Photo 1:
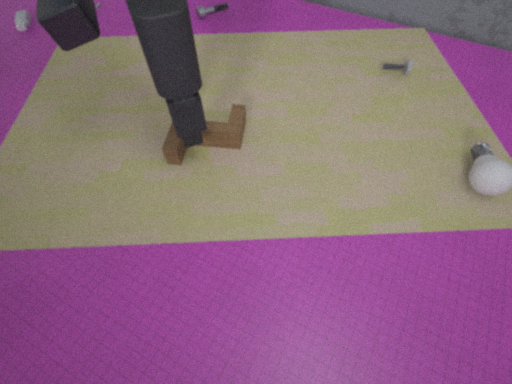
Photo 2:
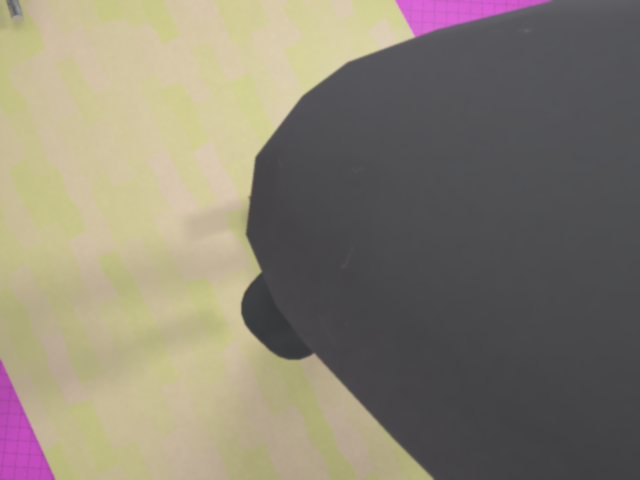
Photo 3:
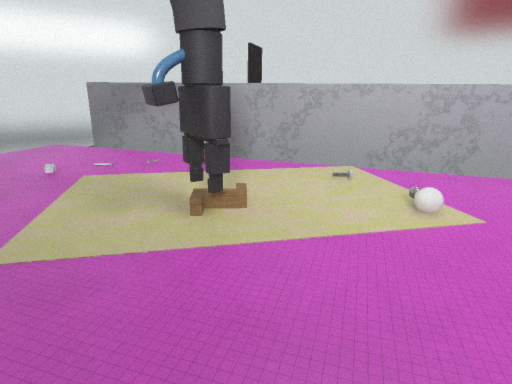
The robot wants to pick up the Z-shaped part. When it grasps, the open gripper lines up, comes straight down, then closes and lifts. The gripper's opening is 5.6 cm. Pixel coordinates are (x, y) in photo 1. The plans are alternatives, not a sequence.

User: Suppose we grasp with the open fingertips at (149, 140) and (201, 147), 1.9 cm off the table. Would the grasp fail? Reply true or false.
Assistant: false

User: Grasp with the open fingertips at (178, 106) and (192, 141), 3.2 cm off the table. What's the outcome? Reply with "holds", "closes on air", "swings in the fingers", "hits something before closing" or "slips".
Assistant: closes on air

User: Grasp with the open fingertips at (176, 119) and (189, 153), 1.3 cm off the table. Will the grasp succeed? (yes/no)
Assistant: yes
